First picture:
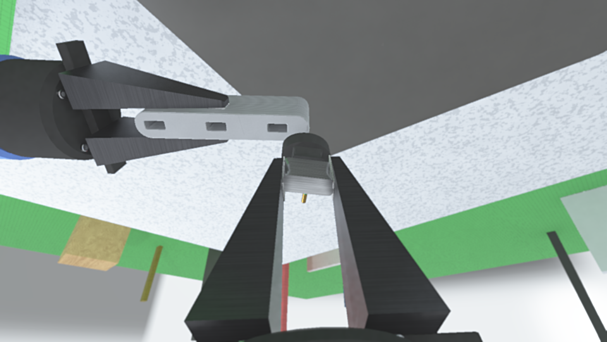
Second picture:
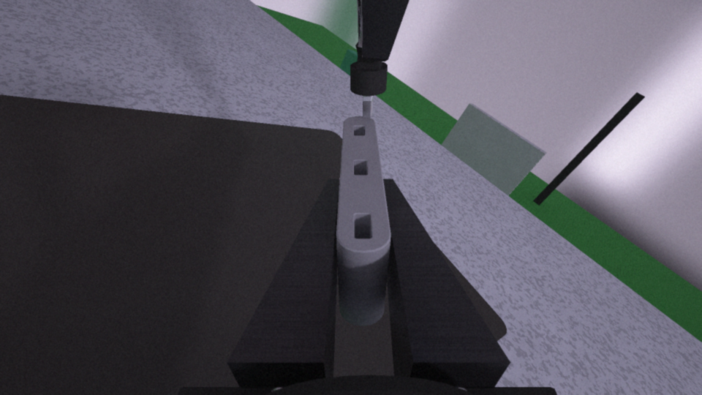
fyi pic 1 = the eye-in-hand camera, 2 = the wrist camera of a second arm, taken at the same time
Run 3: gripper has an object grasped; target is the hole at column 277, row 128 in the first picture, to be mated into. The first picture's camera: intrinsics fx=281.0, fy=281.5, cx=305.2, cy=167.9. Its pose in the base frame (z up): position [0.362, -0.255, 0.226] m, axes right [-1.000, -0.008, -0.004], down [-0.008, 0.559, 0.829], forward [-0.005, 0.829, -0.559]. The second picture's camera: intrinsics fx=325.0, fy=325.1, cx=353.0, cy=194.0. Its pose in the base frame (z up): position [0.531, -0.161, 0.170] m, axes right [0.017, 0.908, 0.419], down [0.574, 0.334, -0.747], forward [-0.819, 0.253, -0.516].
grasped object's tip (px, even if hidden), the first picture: [305, 137]
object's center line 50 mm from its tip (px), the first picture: [308, 184]
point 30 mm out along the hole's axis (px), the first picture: [272, 151]
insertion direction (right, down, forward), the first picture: [0.00, -0.52, 0.85]
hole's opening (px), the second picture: [359, 130]
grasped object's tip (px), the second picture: [367, 114]
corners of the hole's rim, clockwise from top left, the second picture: [353, 125], [364, 125], [365, 135], [353, 135]
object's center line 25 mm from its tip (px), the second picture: [368, 65]
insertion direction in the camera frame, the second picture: [0.00, 0.82, 0.57]
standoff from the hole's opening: 1.9 mm
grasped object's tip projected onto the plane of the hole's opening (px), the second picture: [367, 117]
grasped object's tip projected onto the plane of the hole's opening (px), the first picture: [305, 135]

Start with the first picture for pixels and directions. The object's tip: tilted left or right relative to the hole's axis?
left

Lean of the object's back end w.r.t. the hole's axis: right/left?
right

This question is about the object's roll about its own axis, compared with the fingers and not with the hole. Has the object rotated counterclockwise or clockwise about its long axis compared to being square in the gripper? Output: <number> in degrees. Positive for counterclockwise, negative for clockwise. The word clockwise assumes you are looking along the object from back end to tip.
-10

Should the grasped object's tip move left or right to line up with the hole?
left

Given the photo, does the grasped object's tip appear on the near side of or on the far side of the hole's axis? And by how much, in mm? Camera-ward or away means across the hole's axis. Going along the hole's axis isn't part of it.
far side, 3.0 mm

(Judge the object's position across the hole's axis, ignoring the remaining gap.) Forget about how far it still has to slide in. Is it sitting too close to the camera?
No

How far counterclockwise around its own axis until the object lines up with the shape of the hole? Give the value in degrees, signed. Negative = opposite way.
7

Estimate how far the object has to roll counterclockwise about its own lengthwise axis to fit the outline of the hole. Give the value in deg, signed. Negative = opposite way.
7

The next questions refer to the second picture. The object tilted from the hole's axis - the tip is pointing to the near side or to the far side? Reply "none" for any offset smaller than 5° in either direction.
none
